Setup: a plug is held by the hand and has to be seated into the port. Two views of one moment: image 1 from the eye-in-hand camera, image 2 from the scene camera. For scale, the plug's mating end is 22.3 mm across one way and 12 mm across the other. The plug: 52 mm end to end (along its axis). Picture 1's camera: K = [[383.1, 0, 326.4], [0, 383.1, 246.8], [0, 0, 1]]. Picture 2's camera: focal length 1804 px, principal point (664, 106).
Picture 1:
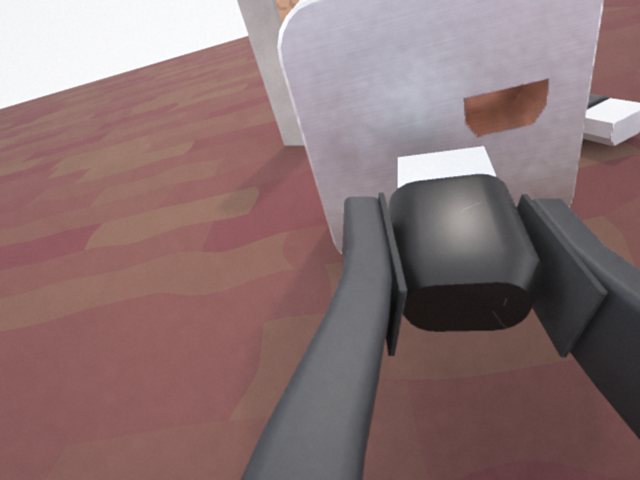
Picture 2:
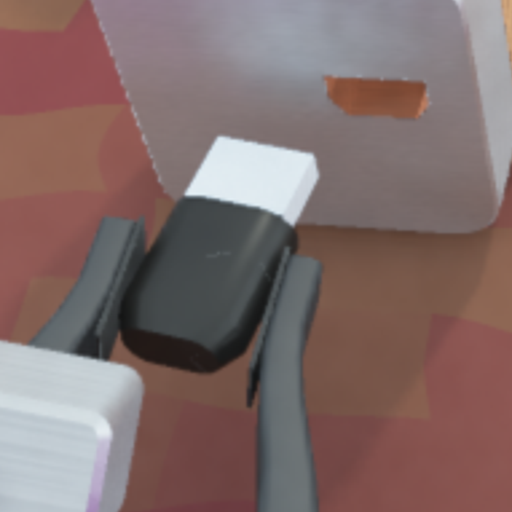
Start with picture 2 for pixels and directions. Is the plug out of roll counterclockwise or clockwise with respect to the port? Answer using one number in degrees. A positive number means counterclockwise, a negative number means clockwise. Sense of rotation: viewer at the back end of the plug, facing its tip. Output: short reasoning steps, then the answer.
Across its tip, its midline runs from (223, 153) to (318, 172)
Matched to the port, that would run from (224, 155) to (317, 171)
So it's rolled about 2° clockwise
Final answer: -2
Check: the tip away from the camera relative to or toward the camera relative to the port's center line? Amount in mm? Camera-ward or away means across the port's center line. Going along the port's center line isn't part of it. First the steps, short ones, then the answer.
Picture 2: tip at (270, 163), port at (378, 97)
Picture 1: tip at (440, 171), port at (505, 110)
Let g be the gap along the axis, d the offset away from picture 2's camera, and s the offset to the right in picture 2
s ≈ -17.7 mm
In picture 2 it looks 20.6 mm out along the axis: 0.76 g + 0.65 d + 0.02 s = 20.6
In picture 1 it looks 21.6 mm across the axis (down is positive): 0.89 d - 0.46 s = 21.6
Solving: g = 14.6 mm, d = 15.1 mm
Final answer: away, 15.1 mm
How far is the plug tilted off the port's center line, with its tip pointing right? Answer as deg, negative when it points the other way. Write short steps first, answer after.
Tip at (270, 163)
50 mm back along its center line: (173, 343)
If it were straight, that would be at (204, 349)
The difference has a component of 31.7 px left
At about 5.06 px/mm, that's 31.7 / 5.06 = 6.3 mm
Its back end leans asin(6.3 / 50) = 7° that way, so its tip points right
Final answer: 7
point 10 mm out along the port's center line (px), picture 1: (518, 122)
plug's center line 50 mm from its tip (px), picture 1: (463, 300)
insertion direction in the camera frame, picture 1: [0.02, -0.60, 0.80]
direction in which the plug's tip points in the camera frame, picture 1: [0.15, -0.61, 0.78]
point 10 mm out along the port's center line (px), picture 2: (367, 131)
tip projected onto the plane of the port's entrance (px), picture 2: (287, 114)
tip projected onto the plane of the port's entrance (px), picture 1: (430, 150)
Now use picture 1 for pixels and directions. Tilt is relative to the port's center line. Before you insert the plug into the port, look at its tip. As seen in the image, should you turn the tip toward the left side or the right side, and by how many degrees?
The left side, 7 degrees
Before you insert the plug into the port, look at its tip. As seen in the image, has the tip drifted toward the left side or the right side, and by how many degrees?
The right side, 7 degrees
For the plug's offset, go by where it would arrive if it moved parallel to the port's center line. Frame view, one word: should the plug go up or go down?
up
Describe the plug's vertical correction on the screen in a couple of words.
Move it up
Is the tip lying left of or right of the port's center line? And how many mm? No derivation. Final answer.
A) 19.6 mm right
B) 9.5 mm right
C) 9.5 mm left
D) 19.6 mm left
D
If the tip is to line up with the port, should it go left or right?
right
